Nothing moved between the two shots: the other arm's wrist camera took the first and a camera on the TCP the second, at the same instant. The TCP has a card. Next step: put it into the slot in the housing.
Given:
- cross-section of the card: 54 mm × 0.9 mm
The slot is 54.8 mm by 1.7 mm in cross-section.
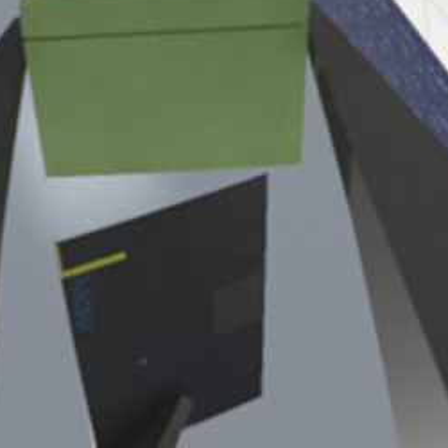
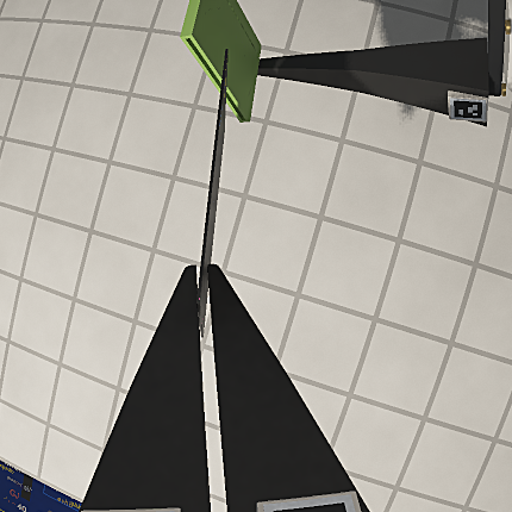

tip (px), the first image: x=165, y=207
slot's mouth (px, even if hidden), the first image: x=173, y=165
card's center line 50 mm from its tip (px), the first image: x=176, y=352
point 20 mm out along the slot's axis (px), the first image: x=176, y=229
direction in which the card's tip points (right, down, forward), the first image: [-0.03, -0.91, -0.42]
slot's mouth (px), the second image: x=218, y=83
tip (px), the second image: x=225, y=95
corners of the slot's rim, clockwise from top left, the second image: x=186, y=40, x=190, y=39, x=245, y=119, x=241, y=119
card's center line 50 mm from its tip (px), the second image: x=211, y=216
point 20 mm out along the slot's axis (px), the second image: x=210, y=125
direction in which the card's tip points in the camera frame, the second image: [0.09, -0.96, 0.27]
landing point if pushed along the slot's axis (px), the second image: x=228, y=78
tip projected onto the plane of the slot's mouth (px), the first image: x=163, y=180

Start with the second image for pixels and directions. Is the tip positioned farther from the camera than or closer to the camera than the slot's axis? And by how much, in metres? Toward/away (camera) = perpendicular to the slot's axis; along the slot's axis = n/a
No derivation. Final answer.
closer, 0.004 m

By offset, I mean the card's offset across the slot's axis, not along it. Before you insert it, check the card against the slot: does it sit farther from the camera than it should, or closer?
Closer

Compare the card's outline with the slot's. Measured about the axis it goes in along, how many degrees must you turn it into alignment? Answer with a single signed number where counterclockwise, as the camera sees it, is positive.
+24 degrees

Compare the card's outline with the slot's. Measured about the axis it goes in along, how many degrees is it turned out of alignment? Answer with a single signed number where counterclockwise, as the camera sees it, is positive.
-24 degrees

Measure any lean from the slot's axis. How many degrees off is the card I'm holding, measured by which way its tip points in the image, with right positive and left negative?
-3°

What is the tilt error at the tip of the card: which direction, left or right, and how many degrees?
Left, 3°

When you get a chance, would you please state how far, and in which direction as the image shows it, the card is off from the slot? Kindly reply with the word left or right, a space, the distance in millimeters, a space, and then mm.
right 3 mm

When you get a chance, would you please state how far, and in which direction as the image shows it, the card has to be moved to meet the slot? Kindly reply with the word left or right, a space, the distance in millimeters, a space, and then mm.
left 3 mm

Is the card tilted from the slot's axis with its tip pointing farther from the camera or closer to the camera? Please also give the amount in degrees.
farther, 2°

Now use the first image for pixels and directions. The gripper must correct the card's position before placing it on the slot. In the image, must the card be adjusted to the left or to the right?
To the right

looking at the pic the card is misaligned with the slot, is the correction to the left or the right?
to the right
